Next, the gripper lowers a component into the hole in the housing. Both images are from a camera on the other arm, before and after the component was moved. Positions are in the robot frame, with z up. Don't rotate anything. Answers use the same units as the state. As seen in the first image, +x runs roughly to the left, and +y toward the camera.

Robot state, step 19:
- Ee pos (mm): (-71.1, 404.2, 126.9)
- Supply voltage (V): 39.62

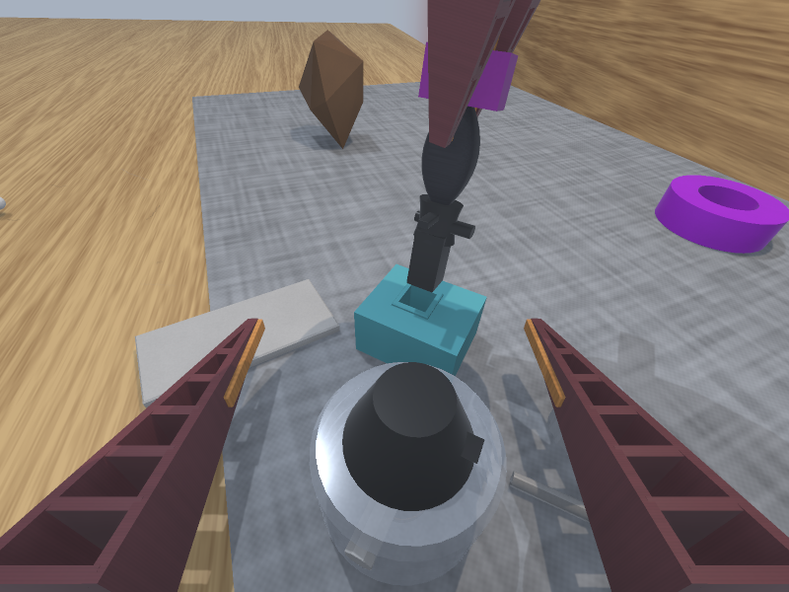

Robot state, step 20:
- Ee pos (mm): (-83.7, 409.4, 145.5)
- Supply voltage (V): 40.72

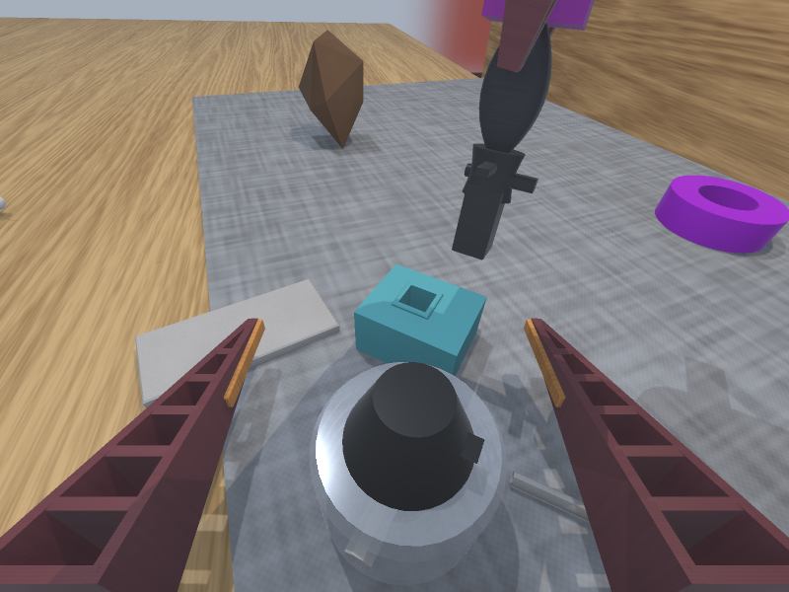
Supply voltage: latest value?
40.72 V
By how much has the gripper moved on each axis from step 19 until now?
(-12.6, 5.2, 18.6)
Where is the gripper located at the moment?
(-83.7, 409.4, 145.5)
